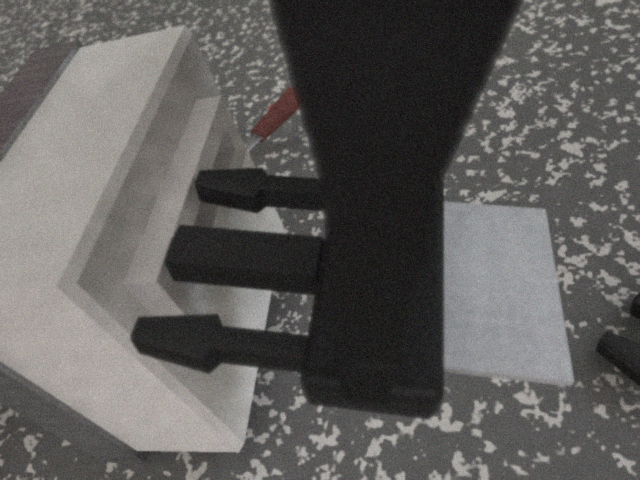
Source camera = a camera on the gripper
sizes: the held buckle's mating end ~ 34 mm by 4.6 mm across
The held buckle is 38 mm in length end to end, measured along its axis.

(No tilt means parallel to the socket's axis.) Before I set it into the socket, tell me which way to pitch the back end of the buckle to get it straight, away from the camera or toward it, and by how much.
Toward the camera by 7°
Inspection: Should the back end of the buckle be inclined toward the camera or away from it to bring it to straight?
The back end should be inclined 7° toward the camera.
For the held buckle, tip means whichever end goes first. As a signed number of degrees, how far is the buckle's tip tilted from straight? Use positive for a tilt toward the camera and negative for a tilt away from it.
+7°
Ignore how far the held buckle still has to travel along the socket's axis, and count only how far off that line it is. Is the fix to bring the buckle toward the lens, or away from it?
Away from the lens, 17 mm.
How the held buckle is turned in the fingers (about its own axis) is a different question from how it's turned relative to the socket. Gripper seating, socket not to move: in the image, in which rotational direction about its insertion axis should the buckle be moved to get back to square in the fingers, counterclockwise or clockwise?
Clockwise
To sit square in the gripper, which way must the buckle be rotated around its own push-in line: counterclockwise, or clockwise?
It must be rotated clockwise, by 30 degrees.
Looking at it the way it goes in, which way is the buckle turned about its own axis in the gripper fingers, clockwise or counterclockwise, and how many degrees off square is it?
30° counterclockwise
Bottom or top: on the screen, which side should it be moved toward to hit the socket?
top
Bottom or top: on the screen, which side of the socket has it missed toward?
bottom
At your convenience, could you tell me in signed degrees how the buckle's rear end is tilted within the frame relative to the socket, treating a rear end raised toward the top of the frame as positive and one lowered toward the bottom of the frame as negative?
-11°
